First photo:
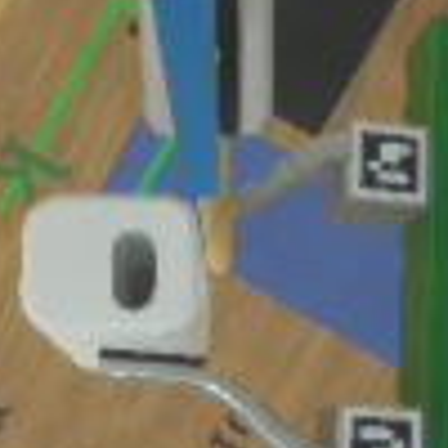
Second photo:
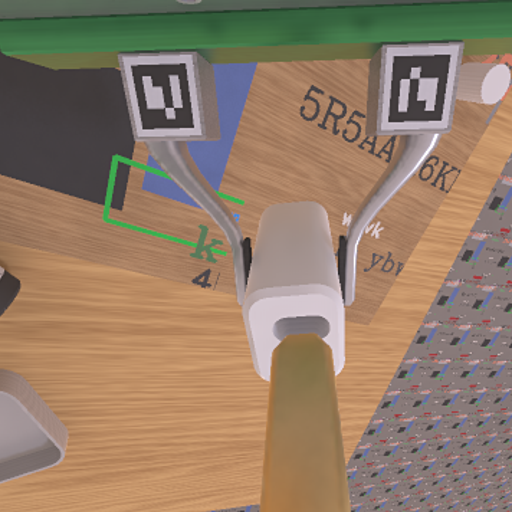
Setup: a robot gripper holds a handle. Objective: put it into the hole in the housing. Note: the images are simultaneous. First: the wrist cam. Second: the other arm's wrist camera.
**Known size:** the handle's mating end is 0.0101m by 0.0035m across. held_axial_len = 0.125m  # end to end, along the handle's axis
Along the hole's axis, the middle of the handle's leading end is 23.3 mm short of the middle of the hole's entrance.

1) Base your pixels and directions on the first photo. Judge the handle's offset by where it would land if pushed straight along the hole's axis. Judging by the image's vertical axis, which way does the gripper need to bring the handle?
Up
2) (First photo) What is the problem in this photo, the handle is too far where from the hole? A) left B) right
B
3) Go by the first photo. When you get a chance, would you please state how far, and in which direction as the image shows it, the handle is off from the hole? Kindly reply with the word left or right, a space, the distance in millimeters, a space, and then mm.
right 15 mm
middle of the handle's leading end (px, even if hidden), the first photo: (219, 246)
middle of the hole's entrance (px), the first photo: (133, 270)
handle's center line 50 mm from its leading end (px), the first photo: (211, 150)
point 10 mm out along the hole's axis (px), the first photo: (128, 258)
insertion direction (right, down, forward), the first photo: [0.05, 0.24, 0.97]
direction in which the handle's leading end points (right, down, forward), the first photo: [0.05, 0.24, 0.97]
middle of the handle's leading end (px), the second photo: (301, 338)
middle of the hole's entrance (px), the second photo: (301, 329)
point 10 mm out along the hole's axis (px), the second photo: (301, 355)
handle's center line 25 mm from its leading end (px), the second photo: (303, 464)
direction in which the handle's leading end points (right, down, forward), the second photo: [0.00, -0.63, 0.78]
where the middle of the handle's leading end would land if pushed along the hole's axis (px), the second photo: (300, 273)
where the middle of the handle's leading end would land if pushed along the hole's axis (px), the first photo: (221, 275)
